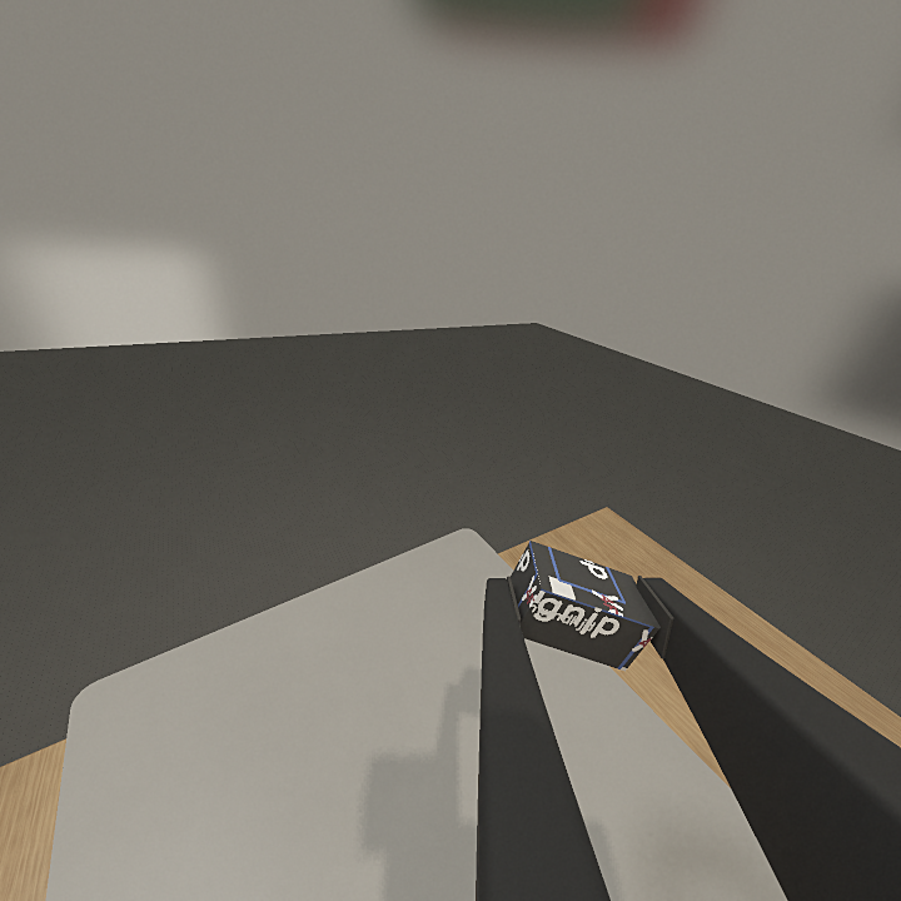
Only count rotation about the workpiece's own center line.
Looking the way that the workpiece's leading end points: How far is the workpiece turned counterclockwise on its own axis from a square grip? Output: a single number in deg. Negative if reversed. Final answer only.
-20

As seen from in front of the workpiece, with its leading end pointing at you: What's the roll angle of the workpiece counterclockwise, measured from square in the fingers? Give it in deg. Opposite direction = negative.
+20
